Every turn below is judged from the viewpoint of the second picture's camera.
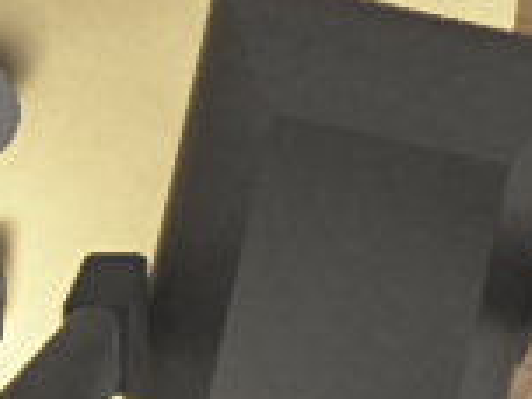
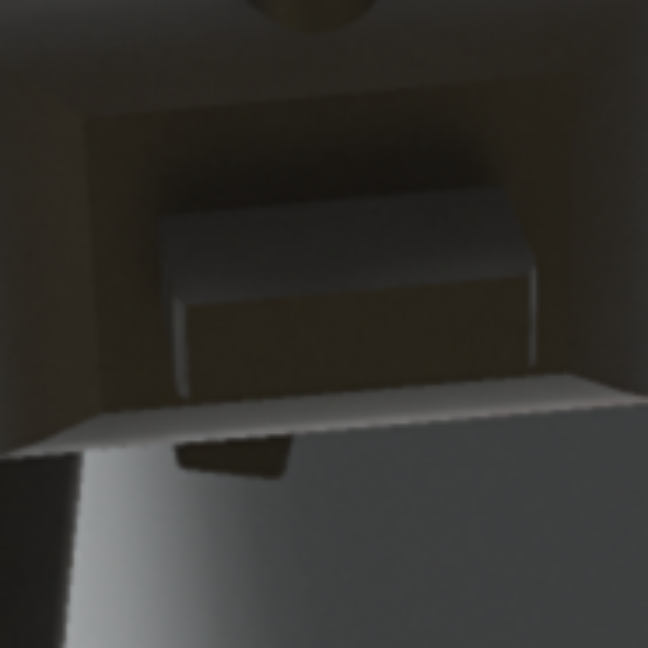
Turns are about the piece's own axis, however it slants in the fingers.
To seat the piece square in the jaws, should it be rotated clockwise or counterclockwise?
clockwise

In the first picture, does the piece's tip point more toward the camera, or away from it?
away

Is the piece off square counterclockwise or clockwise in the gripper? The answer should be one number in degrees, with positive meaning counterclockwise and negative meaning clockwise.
13
